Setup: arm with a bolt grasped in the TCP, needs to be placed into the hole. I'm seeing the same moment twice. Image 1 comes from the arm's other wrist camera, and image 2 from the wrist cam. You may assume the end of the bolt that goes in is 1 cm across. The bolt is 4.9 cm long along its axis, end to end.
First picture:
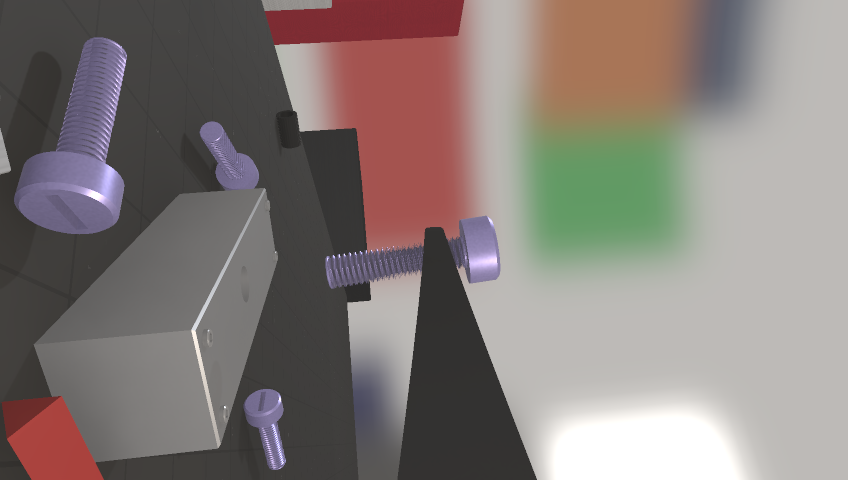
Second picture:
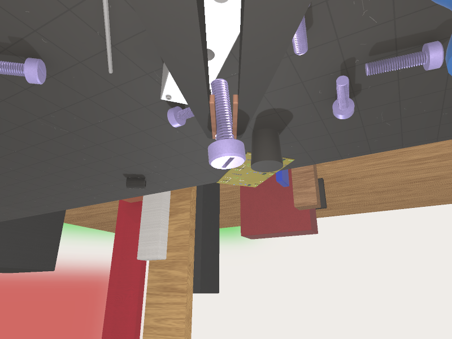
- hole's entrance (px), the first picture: [245, 284]
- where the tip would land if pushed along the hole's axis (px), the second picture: [219, 46]

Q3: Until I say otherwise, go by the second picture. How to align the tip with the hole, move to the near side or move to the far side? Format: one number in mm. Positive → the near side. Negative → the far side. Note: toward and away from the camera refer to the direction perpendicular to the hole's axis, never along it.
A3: -7
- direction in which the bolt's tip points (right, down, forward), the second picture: [-0.10, -0.93, 0.37]
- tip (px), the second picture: [218, 83]
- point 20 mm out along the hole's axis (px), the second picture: [204, 81]
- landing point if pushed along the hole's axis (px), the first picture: [236, 280]
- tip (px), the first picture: [328, 272]
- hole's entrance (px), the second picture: [205, 54]
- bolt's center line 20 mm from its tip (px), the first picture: [396, 262]
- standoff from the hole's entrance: 26 mm

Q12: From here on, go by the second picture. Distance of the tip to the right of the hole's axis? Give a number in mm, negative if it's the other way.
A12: 8

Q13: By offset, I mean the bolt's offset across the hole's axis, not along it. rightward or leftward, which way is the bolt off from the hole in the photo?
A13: rightward
